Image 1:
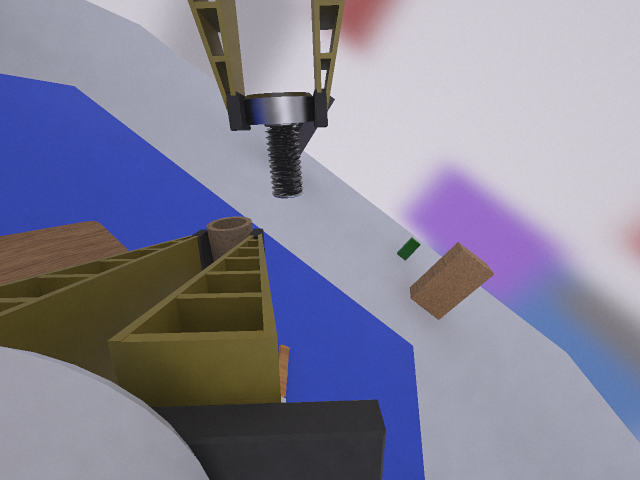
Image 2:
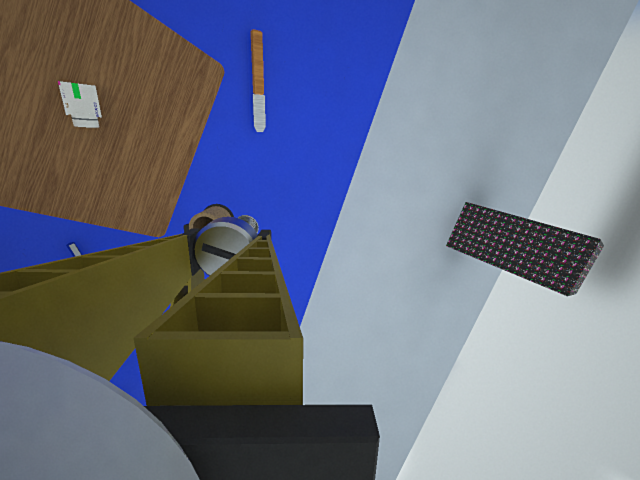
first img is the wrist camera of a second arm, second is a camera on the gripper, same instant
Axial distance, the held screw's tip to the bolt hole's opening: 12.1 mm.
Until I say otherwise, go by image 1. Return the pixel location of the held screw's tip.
(288, 194)
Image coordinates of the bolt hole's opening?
(229, 223)
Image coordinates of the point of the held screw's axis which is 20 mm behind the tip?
(284, 152)
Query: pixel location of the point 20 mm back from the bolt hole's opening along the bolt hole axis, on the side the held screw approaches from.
(222, 183)
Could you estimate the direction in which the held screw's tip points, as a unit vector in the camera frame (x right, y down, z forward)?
[0.04, 0.90, 0.43]
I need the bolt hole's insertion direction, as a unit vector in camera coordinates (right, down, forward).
[0.04, 0.92, 0.39]
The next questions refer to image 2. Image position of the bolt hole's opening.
(205, 228)
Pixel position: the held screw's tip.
(246, 227)
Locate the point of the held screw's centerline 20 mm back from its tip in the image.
(237, 237)
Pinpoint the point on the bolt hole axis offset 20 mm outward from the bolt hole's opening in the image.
(192, 237)
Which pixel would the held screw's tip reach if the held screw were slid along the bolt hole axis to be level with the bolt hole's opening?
(250, 222)
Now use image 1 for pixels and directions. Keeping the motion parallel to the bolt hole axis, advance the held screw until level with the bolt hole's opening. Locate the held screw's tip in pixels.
(290, 217)
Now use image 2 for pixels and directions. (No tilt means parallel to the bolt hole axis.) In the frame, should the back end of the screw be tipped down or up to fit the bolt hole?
up
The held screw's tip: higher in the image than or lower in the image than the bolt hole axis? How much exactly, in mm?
4.0 mm higher
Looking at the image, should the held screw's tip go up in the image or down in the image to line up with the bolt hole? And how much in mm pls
4.0 mm down
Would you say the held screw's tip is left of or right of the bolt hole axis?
Right
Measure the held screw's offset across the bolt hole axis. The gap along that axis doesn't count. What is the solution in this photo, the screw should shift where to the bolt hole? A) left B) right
A
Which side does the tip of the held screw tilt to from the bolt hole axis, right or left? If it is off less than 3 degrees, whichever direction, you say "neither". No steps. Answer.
neither
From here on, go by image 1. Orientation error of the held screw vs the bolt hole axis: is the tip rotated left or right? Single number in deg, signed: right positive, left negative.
1
